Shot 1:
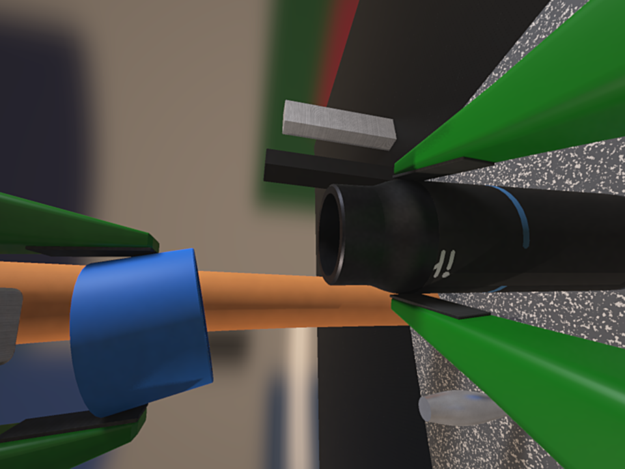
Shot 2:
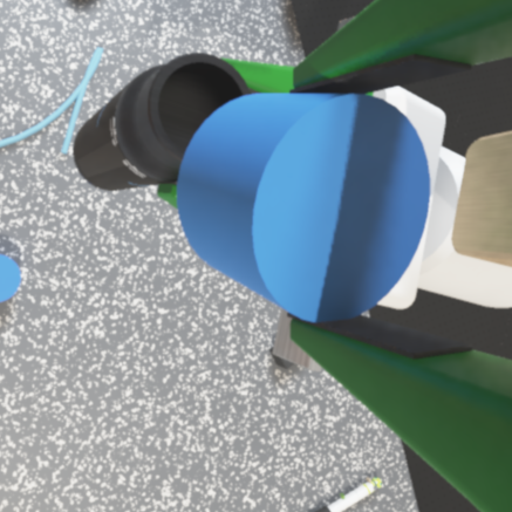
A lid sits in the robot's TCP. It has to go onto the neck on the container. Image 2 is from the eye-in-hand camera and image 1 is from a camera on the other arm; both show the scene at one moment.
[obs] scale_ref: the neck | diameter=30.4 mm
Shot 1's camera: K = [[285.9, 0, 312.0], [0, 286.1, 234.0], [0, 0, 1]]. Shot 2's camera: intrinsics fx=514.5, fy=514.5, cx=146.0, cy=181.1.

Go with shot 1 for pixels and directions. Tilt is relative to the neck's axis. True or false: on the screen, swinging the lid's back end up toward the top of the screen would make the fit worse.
False
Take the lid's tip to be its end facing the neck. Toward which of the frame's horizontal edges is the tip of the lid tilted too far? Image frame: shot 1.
Toward the top edge
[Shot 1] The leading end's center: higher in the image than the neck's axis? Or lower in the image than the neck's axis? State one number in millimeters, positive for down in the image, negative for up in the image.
22.1
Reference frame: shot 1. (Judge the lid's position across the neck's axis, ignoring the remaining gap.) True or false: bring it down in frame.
False
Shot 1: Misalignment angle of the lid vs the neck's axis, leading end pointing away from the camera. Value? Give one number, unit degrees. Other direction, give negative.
9.0
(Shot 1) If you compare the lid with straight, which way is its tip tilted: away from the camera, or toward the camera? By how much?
Away from the camera, 9.0 degrees
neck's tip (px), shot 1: [327, 234]
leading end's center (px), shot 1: [203, 312]
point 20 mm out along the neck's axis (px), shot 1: [260, 232]
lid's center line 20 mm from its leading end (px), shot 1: [117, 331]
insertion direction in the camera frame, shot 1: [0.98, 0.03, 0.20]
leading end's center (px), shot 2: [257, 186]
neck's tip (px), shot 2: [203, 109]
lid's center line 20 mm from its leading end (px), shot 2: [334, 207]
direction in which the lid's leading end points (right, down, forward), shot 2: [-0.41, -0.16, 0.90]
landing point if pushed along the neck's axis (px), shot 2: [190, 192]
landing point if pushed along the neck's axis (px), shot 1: [327, 309]
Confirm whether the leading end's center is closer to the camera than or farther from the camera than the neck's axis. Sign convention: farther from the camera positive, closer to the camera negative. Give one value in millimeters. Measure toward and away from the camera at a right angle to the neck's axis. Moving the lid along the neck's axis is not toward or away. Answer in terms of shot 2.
-9.7
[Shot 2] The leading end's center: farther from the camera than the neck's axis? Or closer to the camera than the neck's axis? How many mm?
closer, 9.7 mm
